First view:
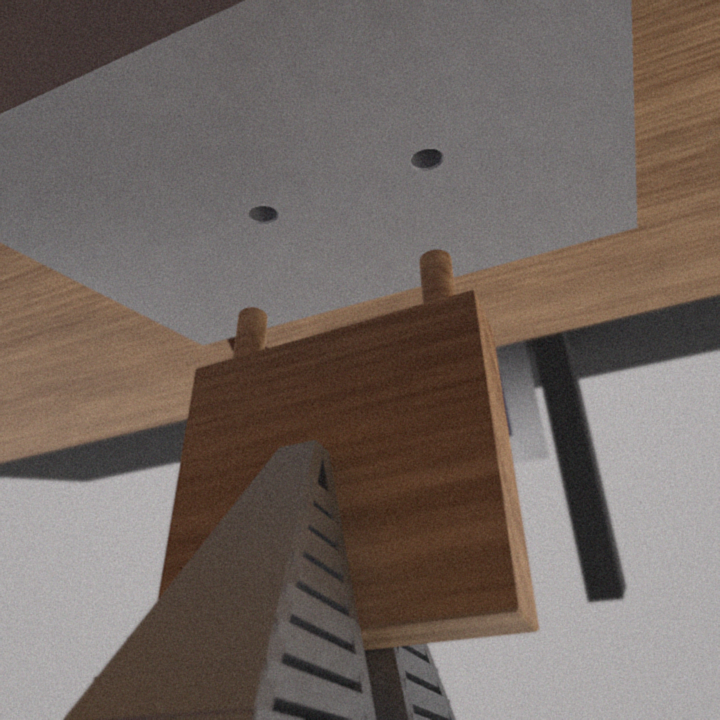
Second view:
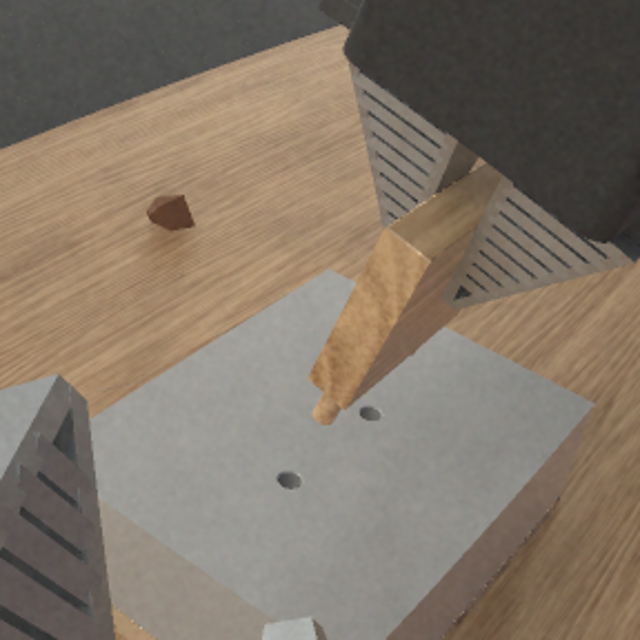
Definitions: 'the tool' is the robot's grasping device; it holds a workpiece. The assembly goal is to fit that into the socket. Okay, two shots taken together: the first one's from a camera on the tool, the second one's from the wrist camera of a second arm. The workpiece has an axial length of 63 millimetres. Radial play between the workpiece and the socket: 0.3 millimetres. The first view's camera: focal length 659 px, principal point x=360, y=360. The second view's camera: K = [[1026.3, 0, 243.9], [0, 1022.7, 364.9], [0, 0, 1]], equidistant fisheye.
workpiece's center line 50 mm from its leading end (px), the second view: x=445, y=243
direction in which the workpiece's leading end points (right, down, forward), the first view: [-0.01, -0.82, 0.58]
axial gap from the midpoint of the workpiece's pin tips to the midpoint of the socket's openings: 26.0 mm
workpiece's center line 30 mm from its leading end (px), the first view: x=337, y=426
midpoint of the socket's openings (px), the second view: x=332, y=445
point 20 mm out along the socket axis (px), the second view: x=342, y=388

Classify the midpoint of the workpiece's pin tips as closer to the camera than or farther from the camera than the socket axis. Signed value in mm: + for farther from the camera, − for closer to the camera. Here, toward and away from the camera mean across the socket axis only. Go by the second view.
-3.1

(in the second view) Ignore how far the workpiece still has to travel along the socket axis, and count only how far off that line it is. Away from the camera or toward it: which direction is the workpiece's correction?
Away from the camera.
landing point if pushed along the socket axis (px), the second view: x=351, y=456
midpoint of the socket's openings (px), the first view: x=341, y=188
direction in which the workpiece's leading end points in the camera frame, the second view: [-0.28, 0.63, 0.72]
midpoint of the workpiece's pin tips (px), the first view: x=339, y=287
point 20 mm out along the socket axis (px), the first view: x=350, y=273

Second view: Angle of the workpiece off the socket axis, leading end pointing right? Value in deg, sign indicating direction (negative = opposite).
-14

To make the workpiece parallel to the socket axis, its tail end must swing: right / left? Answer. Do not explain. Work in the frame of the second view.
left
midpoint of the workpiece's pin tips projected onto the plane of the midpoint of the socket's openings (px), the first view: x=327, y=172

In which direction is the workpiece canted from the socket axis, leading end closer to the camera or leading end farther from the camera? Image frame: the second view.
farther

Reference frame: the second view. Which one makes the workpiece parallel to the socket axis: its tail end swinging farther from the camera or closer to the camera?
farther
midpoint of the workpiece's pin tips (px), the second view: x=366, y=381
